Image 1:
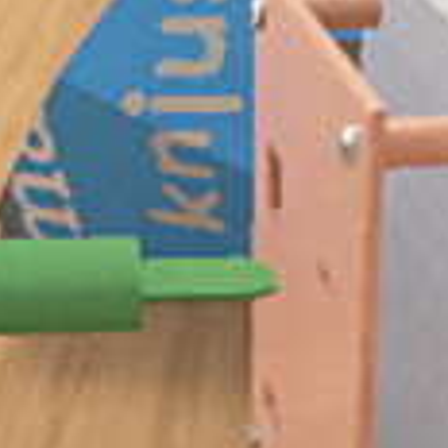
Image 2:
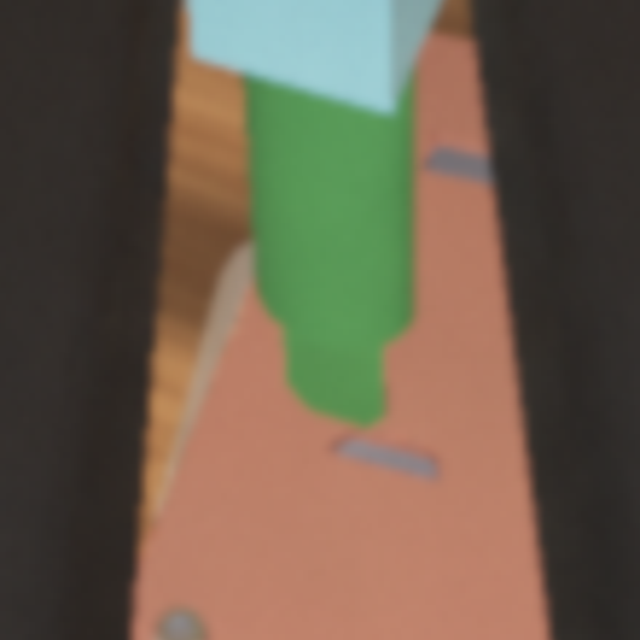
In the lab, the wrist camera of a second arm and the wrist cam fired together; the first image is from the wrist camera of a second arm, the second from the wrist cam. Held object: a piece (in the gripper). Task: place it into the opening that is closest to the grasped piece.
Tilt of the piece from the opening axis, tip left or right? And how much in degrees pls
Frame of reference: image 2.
left, 1°
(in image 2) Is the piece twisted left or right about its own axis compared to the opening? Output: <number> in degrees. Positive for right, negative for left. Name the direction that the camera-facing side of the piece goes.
-3
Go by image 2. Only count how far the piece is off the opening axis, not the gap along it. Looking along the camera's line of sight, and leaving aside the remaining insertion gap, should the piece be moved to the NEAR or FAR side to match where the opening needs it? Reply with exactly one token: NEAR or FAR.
FAR
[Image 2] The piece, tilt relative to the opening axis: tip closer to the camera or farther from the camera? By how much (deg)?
farther, 2°
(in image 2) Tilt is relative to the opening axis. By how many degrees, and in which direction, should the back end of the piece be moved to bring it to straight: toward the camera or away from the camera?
2°, away from the camera
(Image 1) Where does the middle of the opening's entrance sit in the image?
(327, 285)
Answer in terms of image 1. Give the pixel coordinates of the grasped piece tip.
(275, 280)
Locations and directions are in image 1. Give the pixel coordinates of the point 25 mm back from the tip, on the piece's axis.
(39, 286)
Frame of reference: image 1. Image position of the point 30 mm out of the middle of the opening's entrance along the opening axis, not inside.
(52, 302)
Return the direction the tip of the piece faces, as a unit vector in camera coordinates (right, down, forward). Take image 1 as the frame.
[0.99, -0.03, 0.16]
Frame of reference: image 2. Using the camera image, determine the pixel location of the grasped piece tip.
(338, 414)
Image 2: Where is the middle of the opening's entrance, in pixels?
(387, 450)
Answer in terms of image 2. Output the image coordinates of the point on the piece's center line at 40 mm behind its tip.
(327, 57)
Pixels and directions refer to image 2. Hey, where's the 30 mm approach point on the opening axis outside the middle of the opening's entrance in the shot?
(374, 192)
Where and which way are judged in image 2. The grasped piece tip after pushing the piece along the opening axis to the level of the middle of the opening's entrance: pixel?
(342, 465)
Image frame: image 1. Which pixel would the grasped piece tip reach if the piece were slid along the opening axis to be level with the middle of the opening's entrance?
(333, 277)
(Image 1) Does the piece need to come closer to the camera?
No.
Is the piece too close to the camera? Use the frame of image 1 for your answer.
Yes.
